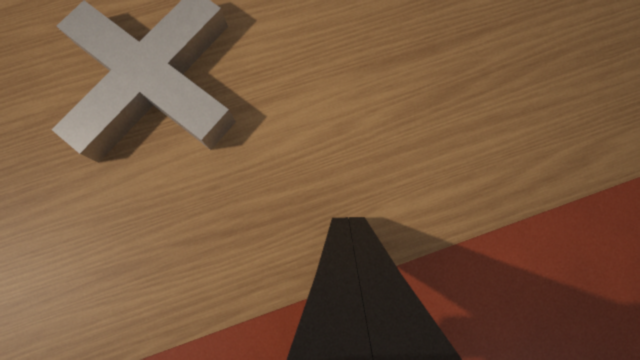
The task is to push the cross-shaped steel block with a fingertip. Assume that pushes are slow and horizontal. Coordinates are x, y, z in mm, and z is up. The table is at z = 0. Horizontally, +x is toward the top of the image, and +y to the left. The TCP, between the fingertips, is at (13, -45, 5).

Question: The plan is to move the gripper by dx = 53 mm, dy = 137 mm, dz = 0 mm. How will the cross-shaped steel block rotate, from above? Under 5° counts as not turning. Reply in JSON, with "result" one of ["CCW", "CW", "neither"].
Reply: {"result": "CW"}

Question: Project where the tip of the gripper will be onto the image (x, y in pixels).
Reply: (47, 109)

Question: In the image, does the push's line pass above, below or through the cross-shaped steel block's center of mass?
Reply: Below it

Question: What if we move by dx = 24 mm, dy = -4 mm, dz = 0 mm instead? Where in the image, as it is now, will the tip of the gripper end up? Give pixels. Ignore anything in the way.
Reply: (355, 168)

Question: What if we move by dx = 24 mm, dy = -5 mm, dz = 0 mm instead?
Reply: (359, 169)

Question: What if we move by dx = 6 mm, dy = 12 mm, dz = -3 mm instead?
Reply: (320, 210)
